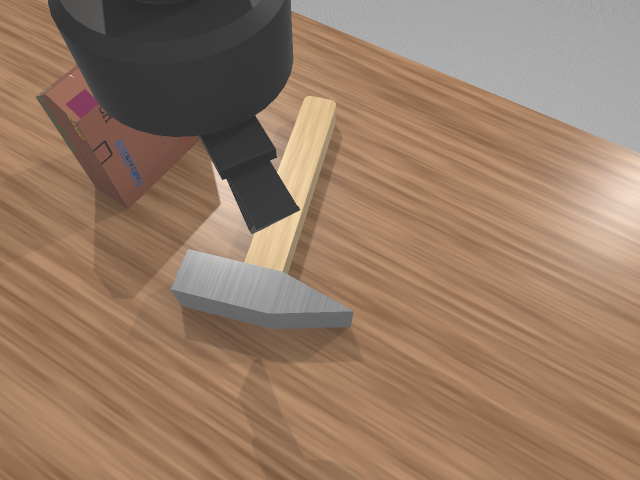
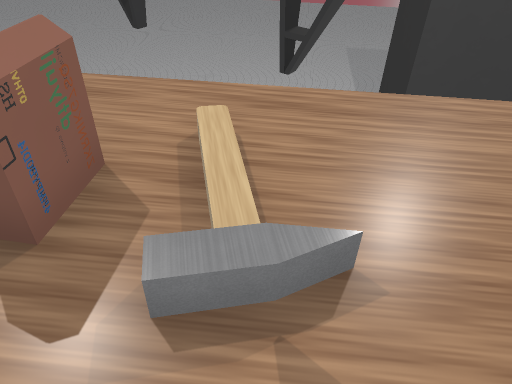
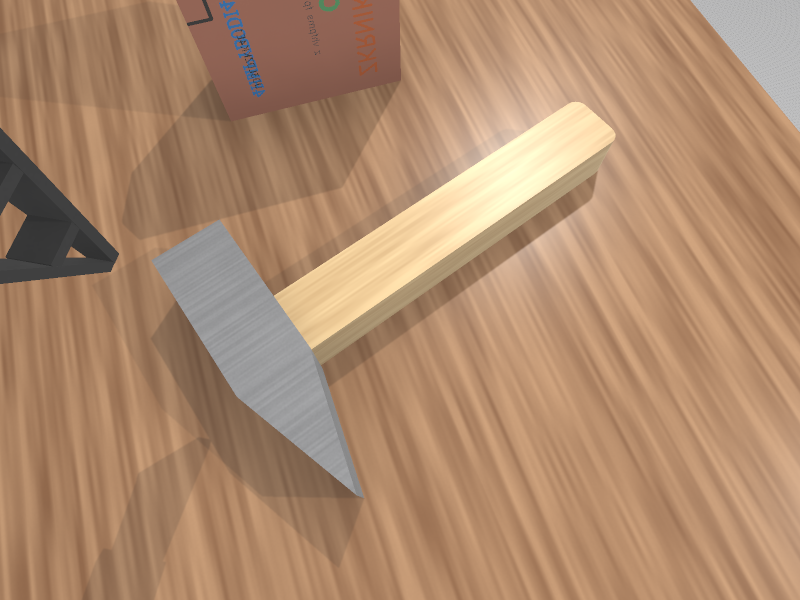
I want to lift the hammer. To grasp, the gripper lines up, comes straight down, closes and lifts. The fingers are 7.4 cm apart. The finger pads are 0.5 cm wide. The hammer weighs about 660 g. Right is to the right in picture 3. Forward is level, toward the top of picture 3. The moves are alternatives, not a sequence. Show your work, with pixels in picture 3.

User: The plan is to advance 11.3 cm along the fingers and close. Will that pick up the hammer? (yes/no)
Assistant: Open fingertips: (266, 390) and (315, 222)
Their height above the table: 1.0 cm
Way in: a finger hits the hammer at (259, 380).
Answer: no

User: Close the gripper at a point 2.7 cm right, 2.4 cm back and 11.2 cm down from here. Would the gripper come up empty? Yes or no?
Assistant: Open fingertips: (334, 455) and (376, 271)
Their height above the table: 1.1 cm
Way in: a finger hits the hammer at (334, 451).
Answer: Yes
